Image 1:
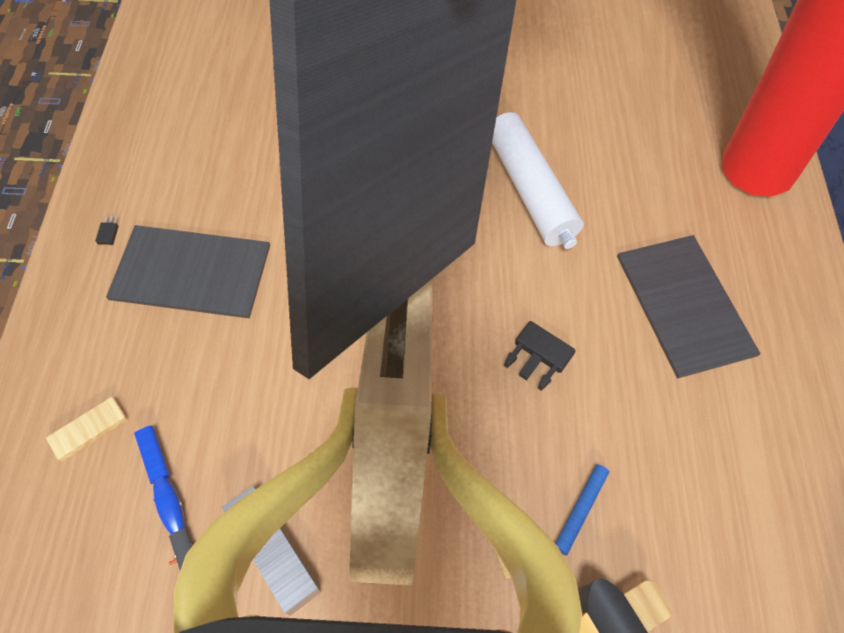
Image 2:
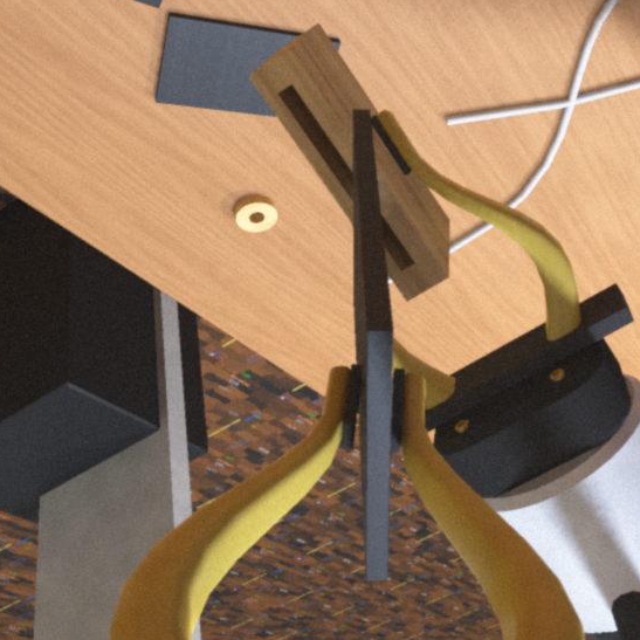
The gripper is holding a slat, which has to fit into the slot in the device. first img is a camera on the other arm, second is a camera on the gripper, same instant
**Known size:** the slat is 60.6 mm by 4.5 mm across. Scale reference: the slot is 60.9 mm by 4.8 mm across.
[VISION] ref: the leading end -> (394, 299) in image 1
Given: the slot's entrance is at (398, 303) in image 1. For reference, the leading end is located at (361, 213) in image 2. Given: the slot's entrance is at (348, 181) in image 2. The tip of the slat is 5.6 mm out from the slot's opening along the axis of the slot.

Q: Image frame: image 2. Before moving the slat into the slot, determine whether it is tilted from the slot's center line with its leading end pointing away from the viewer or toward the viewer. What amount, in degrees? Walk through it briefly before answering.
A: Leading end at (361, 213)
50 mm back along its center line: (368, 314)
If it were straight, that would be at (340, 283)
The difference has a component of 23.0 px away from the viewer
At about 4.03 px/mm, that's 23.0 / 4.03 = 5.7 mm
Its tail end leans asin(5.7 / 50) = 7° that way, so its leading end points toward the viewer
So: toward, 7°

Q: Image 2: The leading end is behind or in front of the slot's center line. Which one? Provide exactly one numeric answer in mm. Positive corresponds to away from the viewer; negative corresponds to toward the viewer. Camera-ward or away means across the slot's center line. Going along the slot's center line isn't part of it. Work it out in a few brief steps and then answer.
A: Image 2: leading end at (361, 213), slot at (348, 181)
Image 1: leading end at (394, 299), slot at (398, 303)
Let g be the gap along the axis, d the offset away from image 2's camera, and s the offset to the right in image 2
s ≈ 6.1 mm
In image 2 it looks 7.0 mm out along the axis: 0.3 g + 0.95 d - 0.04 s = 7.0
In image 1 it looks 0.7 mm out along the axis: 0.86 g - 0.31 d - 0.4 s = 0.7
Solving: g = 5.7 mm, d = 5.8 mm
So: 5.8

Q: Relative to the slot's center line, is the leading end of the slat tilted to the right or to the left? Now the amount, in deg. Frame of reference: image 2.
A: left, 9°

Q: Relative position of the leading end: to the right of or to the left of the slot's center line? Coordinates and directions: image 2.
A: right

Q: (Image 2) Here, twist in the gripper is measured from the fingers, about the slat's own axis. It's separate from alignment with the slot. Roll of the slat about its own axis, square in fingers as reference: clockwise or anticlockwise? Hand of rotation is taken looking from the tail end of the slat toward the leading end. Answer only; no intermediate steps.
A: anticlockwise

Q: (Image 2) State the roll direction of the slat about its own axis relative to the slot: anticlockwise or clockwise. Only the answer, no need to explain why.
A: clockwise
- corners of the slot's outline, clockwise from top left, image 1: (394, 247), (411, 249), (403, 378), (379, 377)
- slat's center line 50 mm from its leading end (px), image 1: (410, 88)
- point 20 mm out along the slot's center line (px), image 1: (403, 226)
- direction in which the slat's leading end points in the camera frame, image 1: [-0.08, 0.73, 0.68]
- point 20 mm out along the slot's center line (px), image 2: (340, 203)
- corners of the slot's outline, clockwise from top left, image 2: (277, 93), (291, 84), (415, 263), (401, 271)
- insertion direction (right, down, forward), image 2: [0.04, -0.37, 0.93]
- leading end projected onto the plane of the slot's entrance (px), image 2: (363, 206)
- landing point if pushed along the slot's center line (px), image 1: (393, 320)

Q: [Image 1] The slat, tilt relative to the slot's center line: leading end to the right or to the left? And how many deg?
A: left, 1°

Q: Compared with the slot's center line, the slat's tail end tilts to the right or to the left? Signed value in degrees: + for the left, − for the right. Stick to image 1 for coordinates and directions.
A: -1

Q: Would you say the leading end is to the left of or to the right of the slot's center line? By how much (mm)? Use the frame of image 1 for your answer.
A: left, 0.9 mm

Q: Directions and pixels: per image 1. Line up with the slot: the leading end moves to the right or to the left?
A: right
